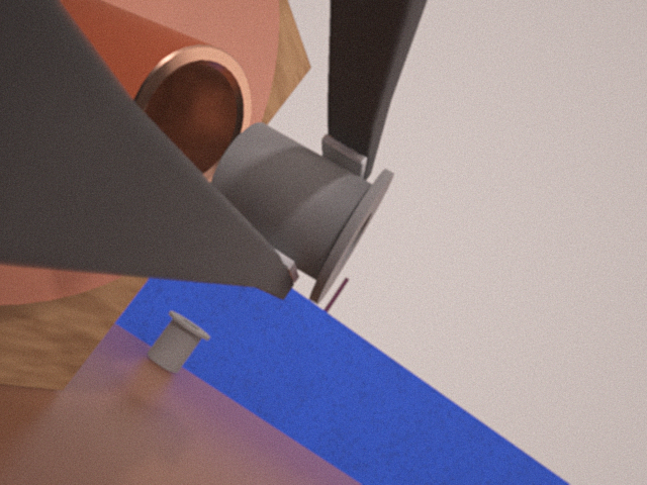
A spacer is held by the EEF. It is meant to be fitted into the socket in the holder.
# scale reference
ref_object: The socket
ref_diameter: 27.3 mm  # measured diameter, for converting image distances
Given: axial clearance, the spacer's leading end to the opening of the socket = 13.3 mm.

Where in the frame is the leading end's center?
(238, 171)
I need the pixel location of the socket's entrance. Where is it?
(197, 128)
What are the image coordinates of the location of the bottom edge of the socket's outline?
(170, 182)
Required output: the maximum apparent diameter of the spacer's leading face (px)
108
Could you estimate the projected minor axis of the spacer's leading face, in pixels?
38
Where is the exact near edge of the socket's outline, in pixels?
(153, 103)
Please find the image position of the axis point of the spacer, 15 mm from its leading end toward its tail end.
(296, 205)
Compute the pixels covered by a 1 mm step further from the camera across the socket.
3.2
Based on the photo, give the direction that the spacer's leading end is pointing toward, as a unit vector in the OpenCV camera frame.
[-0.86, -0.50, 0.11]
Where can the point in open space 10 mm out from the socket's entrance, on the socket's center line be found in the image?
(229, 145)
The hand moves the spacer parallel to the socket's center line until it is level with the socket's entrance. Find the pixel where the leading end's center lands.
(197, 148)
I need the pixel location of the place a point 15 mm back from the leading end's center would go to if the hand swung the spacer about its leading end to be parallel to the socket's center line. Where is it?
(291, 200)
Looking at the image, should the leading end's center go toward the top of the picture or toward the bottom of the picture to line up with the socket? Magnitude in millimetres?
4.1 mm up
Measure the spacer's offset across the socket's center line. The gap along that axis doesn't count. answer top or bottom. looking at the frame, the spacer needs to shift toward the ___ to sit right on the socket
top
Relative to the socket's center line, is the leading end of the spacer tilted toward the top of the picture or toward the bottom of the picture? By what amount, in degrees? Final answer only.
1.9 deg up
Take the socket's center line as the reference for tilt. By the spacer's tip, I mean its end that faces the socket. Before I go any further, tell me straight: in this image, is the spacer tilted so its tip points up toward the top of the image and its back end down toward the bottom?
Yes
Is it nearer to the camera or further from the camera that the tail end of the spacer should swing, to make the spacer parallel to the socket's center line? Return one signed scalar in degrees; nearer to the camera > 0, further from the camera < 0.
16.7
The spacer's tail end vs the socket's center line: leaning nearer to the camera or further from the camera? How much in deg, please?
16.7 deg further
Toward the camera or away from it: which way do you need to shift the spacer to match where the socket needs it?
Toward
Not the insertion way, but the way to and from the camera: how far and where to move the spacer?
2.9 mm closer to the camera
